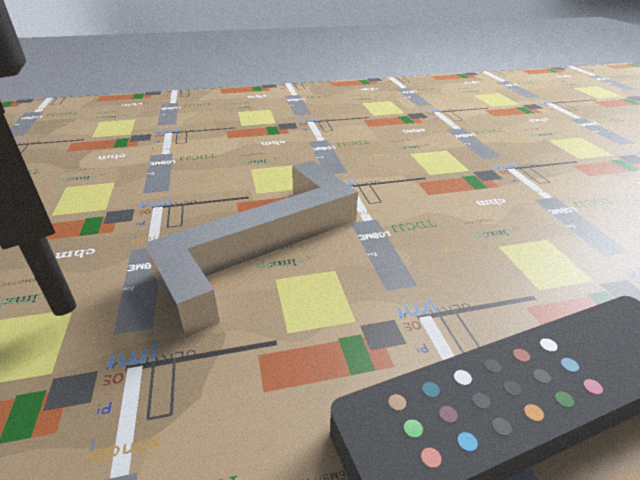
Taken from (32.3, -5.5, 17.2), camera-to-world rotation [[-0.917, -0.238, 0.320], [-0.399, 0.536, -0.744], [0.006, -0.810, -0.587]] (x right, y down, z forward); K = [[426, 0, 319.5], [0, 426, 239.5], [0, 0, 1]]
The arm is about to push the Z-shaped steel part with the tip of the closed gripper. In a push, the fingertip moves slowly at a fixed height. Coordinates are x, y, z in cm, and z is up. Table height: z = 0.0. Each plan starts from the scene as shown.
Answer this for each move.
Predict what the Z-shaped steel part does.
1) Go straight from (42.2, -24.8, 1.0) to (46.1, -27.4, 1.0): It slides, and turns counterclockwise by about 25° (seen from above).
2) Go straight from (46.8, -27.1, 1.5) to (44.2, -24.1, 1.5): It slides along with almost no turn.
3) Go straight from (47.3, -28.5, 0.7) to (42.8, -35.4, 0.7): It slides, and turns clockwise by about 10° (seen from above).
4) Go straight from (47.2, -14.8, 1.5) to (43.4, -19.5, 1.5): It slides, and turns counterclockwise by about 15° (seen from above).
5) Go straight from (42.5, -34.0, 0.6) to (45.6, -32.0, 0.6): It slides, and turns counterclockwise by about 10° (seen from above).
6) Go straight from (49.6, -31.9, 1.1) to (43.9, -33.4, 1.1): It slides, and turns clockwise by about 15° (seen from above).
